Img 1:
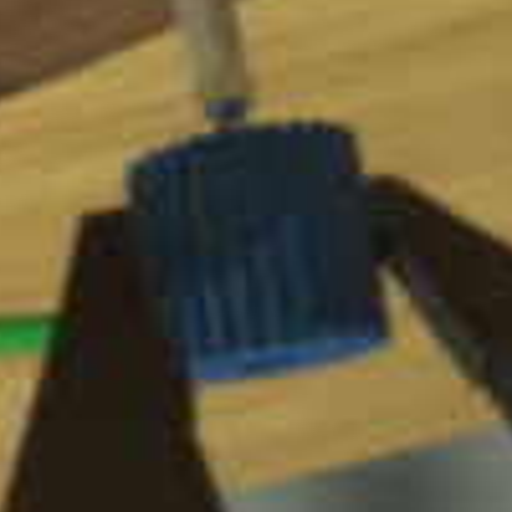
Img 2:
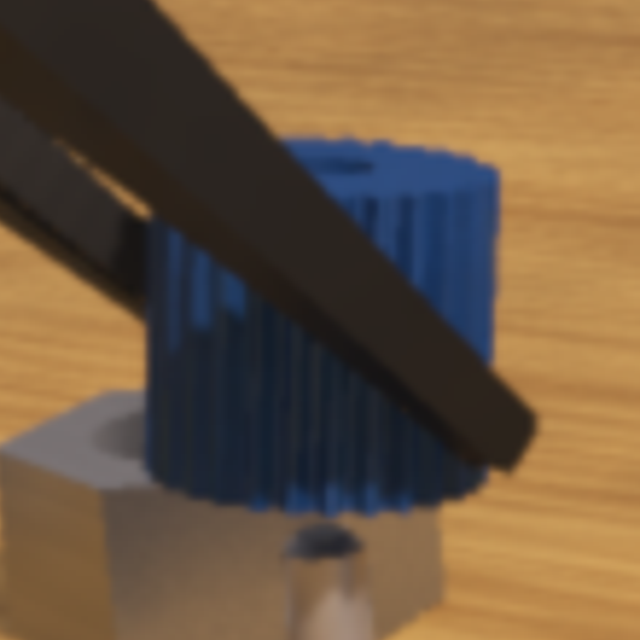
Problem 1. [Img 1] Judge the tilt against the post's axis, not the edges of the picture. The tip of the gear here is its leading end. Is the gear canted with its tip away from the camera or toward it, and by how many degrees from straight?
Tip toward the camera, 5.4°
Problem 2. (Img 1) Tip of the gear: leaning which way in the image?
Right
